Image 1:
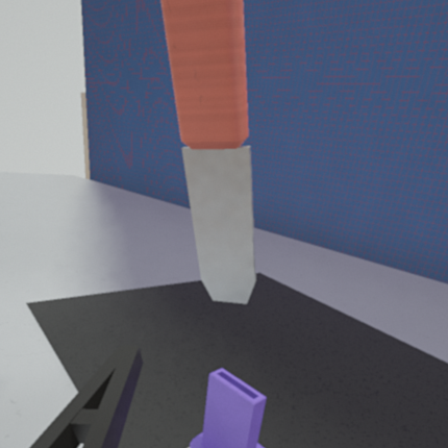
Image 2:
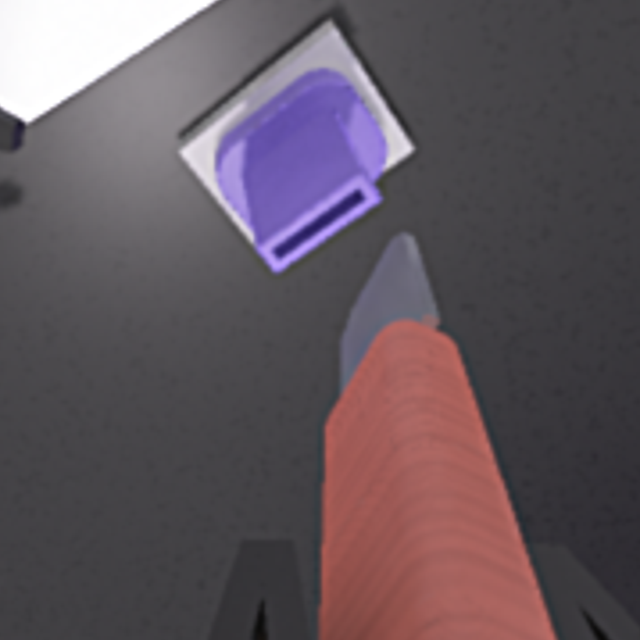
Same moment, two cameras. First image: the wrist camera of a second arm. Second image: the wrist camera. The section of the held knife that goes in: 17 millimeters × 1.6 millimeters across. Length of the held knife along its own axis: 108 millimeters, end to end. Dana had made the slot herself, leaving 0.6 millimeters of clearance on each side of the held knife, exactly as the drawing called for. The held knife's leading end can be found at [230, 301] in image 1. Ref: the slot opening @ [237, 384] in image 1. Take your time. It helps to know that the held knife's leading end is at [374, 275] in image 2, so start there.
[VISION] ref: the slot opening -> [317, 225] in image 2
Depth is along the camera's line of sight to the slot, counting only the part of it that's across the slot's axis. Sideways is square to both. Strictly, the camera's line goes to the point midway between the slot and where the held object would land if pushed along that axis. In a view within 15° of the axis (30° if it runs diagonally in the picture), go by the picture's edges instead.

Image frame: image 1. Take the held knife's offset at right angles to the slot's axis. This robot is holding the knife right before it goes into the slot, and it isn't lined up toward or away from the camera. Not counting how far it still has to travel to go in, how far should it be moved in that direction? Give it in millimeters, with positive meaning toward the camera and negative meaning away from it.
+2.4 mm
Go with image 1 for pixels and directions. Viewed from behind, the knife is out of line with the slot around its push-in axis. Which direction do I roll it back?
Clockwise
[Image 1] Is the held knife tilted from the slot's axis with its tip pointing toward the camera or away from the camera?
away
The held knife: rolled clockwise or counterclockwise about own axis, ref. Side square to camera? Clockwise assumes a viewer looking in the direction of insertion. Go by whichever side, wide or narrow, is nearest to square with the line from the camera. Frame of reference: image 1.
clockwise
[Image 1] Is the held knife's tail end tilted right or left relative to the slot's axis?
left
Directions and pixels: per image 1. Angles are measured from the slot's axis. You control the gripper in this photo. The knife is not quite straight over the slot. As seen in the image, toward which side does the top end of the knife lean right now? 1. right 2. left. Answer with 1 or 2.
2
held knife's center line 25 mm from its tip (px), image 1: [223, 226]
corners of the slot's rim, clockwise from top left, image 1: [216, 373], [222, 371], [259, 396], [253, 399]
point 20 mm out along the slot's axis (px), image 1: [244, 334]
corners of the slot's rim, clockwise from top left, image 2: [269, 250], [358, 187], [367, 199], [278, 261]
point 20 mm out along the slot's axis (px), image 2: [335, 279]
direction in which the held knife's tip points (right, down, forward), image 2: [0.18, -0.44, 0.88]
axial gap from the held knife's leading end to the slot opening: 29.7 mm
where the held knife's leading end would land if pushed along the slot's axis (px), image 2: [341, 194]
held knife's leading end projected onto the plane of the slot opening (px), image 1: [220, 378]
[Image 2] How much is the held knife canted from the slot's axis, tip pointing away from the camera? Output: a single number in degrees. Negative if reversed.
15
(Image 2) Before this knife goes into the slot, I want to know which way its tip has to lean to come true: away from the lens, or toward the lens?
Toward the lens
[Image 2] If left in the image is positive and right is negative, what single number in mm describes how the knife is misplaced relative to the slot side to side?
-5.5 mm
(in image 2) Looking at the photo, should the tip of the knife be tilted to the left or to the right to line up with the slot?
To the left.
